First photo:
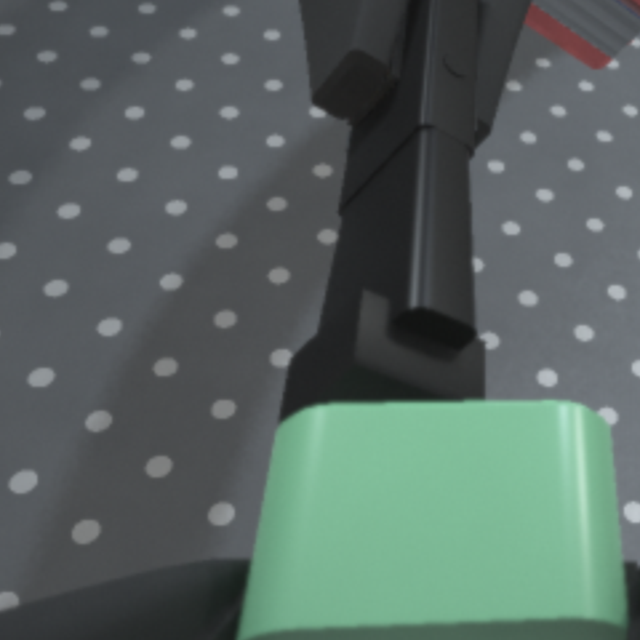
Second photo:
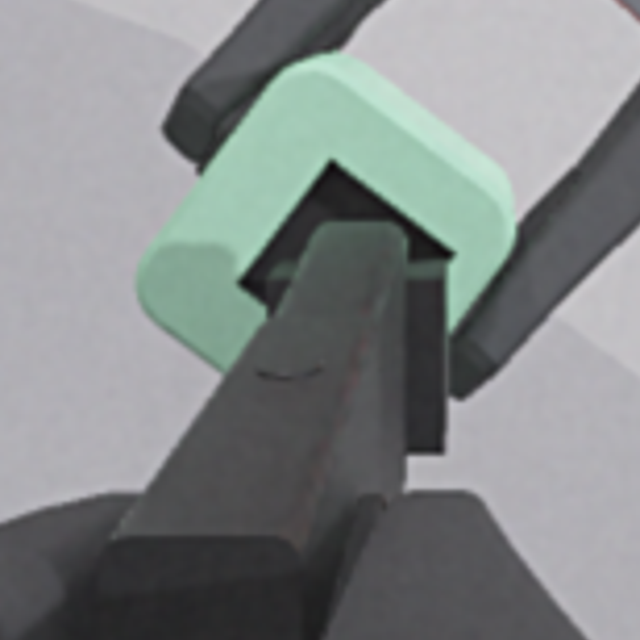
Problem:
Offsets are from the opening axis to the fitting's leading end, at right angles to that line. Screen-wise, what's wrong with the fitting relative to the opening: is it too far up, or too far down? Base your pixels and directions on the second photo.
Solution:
It's too far down on the screen.

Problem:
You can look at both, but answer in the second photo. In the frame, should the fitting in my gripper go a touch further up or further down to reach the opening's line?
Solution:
up

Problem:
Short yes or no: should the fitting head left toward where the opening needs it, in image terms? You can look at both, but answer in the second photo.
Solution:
Yes

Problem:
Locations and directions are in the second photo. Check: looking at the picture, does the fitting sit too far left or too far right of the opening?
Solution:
Too far right
